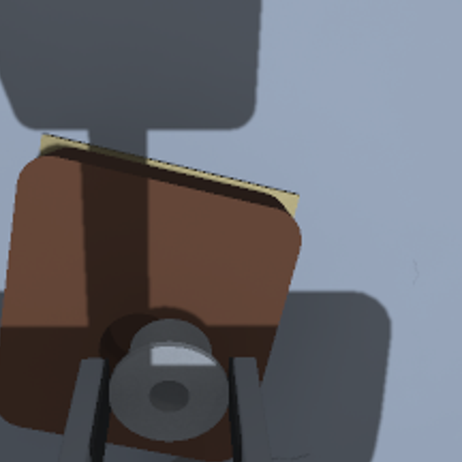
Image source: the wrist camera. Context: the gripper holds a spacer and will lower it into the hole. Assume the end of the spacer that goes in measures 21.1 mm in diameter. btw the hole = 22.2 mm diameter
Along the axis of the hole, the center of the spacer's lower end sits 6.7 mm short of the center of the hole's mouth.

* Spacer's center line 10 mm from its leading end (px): (169, 377)
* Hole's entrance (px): (140, 352)
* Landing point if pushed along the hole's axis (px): (171, 344)
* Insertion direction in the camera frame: [-0.03, -0.38, 0.92]
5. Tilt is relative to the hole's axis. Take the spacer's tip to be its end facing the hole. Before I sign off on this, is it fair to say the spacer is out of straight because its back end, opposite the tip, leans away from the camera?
Yes
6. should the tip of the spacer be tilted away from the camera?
yes
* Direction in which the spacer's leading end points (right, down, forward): [-0.04, -0.57, 0.82]
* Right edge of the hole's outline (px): (181, 358)
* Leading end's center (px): (170, 353)
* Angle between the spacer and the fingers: 0°
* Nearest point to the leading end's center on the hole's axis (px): (138, 362)
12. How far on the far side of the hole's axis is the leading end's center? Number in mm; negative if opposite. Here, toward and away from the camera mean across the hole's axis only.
-3.8
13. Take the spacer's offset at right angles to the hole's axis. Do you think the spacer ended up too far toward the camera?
Yes
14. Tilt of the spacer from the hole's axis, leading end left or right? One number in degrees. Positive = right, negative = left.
-3
